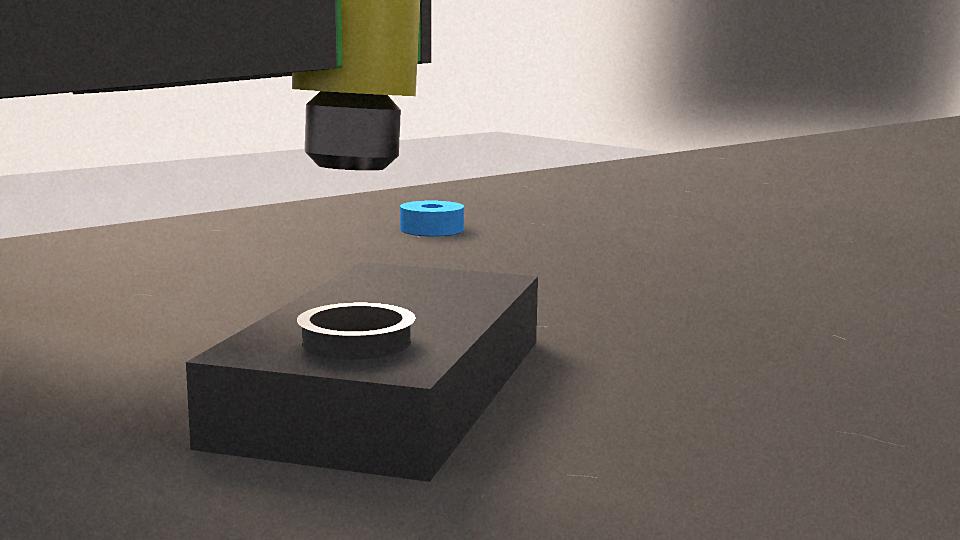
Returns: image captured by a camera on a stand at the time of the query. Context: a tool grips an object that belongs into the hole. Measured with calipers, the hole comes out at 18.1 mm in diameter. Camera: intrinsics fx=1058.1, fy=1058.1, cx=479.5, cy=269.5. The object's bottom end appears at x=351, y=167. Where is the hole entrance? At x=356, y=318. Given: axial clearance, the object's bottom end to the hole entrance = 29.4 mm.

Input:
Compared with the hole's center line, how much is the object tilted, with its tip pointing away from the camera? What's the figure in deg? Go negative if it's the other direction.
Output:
-4

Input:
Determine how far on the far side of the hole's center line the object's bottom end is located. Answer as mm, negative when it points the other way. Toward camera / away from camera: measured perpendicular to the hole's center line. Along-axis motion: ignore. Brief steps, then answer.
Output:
Tip at x=351, y=167, hole at x=356, y=318
Gap along the axis ≈ 29.4 mm
Pushed straight in, it lands at x=353, y=316
Its miss has a component of 1.5 px further from the camera
Scale that way ≈ 1.42 px/mm
Offset = 1.5 / 1.42 = 1.1 mm
Answer: 1.1

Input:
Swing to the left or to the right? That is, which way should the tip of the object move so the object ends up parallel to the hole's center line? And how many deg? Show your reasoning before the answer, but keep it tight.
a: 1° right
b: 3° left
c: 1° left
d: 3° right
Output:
Tip at x=351, y=167
30 mm back along its center line: x=357, y=4
If it were straight, that would be at x=348, y=4
The difference has a component of 8.6 px to the right
At about 5.48 px/mm, that's 8.6 / 5.48 = 1.6 mm
Its back end leans asin(1.6 / 30) = 3° that way, so its tip points to the left
Answer: d
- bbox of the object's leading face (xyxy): [318, 164, 384, 170]
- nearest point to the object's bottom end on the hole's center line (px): x=354, y=168
